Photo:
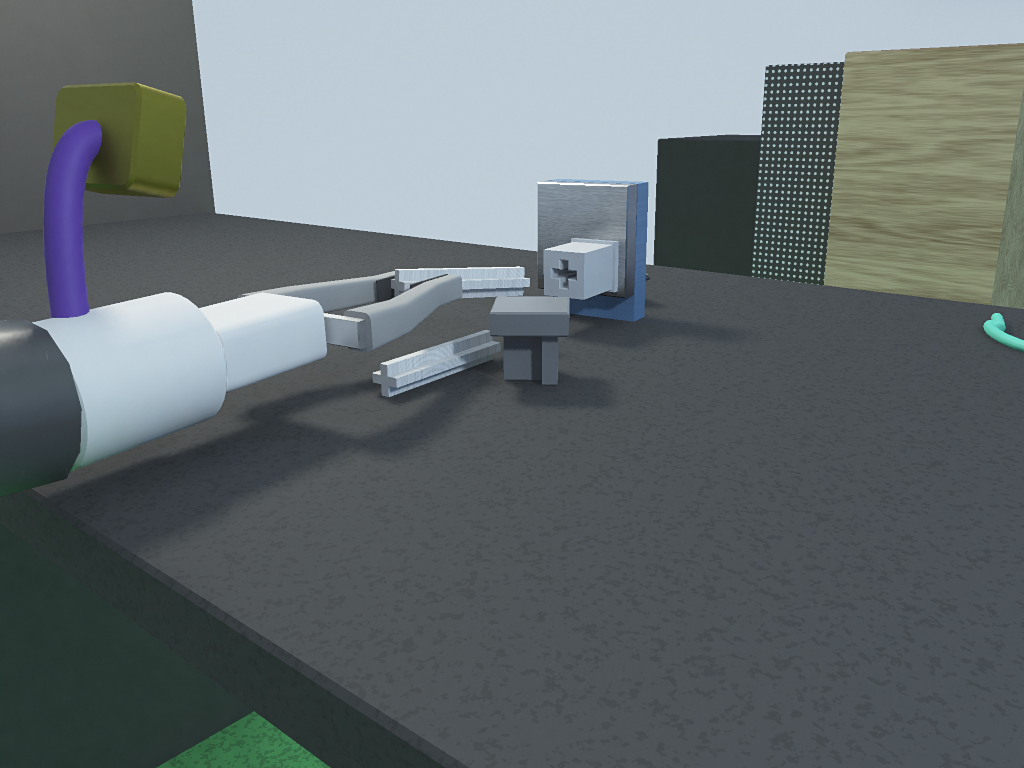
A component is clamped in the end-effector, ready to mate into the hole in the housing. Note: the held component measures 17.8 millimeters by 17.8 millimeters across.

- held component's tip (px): [521, 281]
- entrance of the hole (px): [563, 274]
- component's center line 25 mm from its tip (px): [489, 282]
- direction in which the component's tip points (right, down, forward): [0.81, -0.09, 0.58]
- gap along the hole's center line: 32.1 mm
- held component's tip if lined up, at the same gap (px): [538, 282]
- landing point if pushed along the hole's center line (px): [547, 273]
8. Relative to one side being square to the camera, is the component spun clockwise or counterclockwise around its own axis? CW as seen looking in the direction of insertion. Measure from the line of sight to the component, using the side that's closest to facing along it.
clockwise
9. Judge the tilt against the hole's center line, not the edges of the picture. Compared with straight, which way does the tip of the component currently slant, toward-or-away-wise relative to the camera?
Toward the camera
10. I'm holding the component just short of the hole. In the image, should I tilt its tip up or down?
Up
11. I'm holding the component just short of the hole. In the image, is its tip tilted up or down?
Down
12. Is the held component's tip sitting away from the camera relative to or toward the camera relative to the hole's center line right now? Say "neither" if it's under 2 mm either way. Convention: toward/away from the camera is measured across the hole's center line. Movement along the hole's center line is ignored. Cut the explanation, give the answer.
away
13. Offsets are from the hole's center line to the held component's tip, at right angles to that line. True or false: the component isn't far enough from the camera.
False
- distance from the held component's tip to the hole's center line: 12.6 mm
